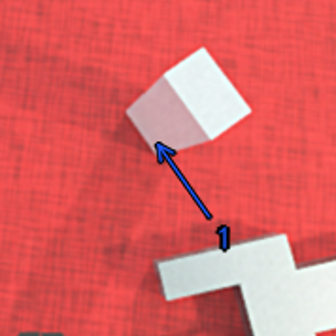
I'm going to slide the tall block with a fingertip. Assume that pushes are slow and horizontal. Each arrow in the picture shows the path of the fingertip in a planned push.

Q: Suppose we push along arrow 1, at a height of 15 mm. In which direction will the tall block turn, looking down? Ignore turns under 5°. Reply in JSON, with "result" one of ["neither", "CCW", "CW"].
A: {"result": "CW"}
